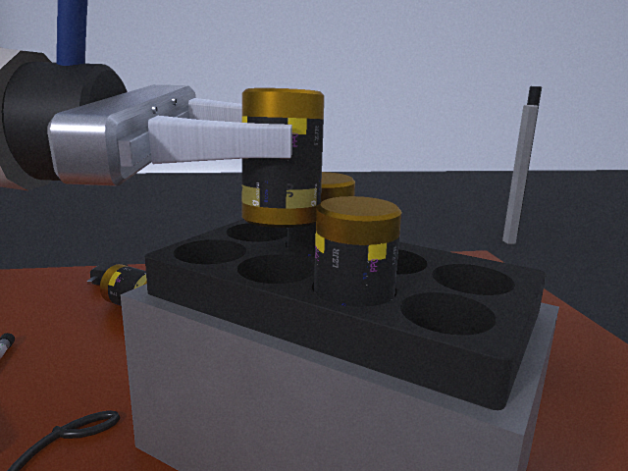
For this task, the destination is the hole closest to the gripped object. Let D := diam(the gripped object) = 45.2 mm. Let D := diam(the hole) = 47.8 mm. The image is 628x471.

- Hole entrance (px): (276, 268)
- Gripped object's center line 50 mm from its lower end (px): (282, 132)
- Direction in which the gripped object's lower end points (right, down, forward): [-0.03, 0.97, 0.22]
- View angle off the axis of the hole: 68.2 degrees
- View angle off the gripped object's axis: 78.9 degrees
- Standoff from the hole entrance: 3.23 cm
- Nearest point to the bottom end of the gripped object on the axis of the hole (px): (276, 217)
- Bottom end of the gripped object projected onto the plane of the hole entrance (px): (280, 271)
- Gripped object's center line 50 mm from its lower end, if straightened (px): (282, 133)

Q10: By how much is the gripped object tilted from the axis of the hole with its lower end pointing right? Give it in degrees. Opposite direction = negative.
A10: -0.5

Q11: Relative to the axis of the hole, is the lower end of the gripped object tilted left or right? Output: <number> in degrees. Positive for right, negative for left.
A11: -0.5

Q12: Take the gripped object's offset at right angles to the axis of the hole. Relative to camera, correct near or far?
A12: Far

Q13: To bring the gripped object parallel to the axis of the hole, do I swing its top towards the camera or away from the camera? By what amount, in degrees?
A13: Towards, 5.2 degrees
